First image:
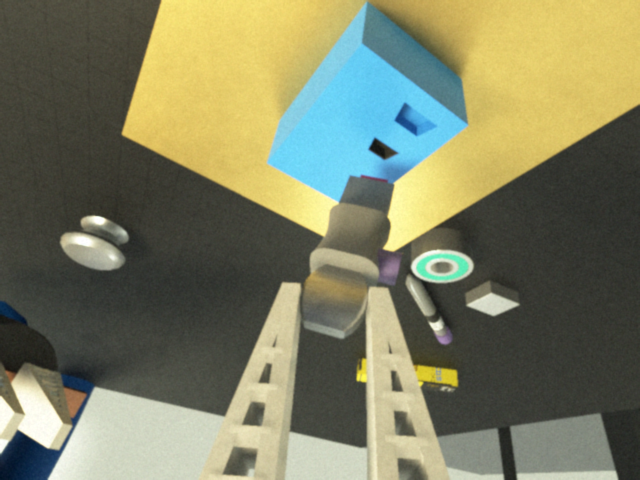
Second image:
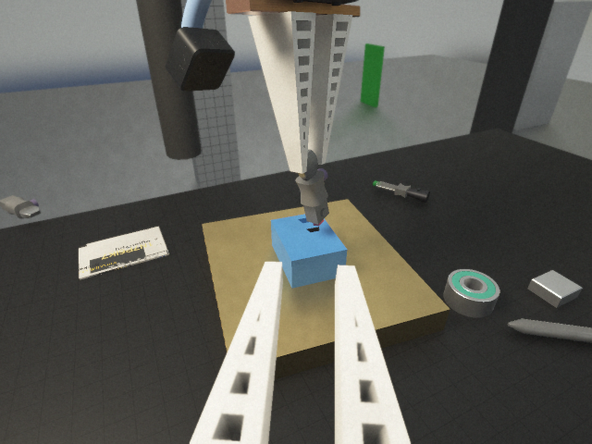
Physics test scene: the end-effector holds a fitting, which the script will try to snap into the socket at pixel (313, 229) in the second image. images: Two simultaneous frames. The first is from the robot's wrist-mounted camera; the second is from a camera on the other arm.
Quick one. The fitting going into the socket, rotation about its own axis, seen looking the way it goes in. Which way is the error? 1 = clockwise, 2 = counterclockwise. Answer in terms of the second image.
2

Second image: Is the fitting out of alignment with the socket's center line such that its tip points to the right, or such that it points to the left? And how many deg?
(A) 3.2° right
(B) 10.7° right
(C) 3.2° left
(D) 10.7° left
B

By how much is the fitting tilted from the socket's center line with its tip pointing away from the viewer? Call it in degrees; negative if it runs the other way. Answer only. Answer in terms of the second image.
+4.6

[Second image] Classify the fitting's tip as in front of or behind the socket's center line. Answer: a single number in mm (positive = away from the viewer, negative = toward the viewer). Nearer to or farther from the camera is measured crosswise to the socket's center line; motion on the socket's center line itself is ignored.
-4

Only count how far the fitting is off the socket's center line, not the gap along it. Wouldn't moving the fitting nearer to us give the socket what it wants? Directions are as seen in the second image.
No
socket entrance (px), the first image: (381, 150)
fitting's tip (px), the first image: (373, 182)
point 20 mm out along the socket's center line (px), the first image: (379, 196)
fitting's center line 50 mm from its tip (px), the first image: (330, 311)
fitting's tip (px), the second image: (319, 222)
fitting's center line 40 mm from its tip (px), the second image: (309, 174)
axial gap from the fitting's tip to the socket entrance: 9 mm
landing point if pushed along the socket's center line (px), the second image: (318, 233)
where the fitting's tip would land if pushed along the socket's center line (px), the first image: (375, 162)

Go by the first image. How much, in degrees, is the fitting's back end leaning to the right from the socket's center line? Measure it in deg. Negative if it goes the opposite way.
-9.3

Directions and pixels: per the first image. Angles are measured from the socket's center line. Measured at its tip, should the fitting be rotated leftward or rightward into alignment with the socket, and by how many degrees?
Leftward, 9.3°

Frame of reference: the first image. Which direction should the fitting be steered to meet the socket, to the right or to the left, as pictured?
It should be steered to the right.

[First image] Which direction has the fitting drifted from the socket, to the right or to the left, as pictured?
It has drifted to the left.
